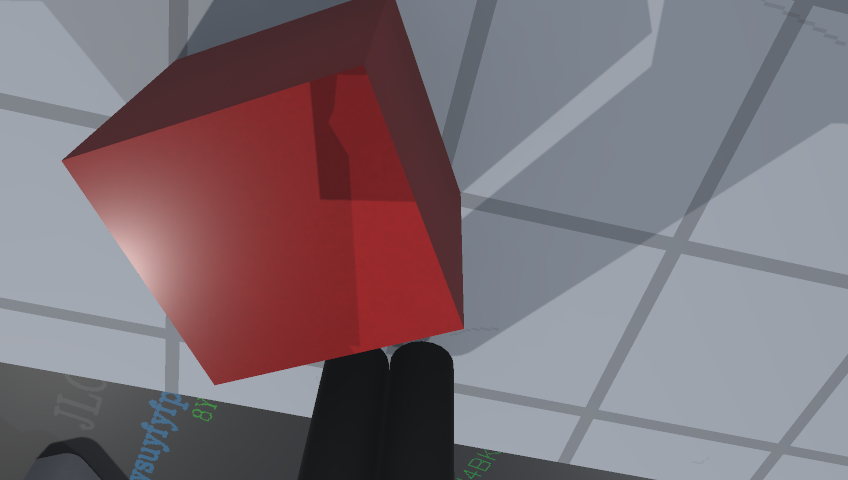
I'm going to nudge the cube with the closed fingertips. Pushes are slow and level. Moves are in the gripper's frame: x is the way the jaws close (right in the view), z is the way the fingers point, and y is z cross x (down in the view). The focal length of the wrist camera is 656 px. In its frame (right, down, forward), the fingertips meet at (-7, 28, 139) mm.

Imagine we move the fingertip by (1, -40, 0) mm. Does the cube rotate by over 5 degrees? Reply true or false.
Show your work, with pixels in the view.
The push goes from (389, 372) to (392, 210).
In the view, it goes mostly up.
The center of mass is at (305, 180). Projected to the push's height, it's at (317, 151).
The push's line passes right of the center of mass.
Pushing up, right of the center of mass, turns it counterclockwise.
Answer: true

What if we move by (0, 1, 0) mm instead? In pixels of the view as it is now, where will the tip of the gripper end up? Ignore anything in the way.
(389, 377)

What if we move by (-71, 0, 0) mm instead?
(56, 362)

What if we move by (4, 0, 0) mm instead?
(408, 373)

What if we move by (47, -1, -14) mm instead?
(628, 428)
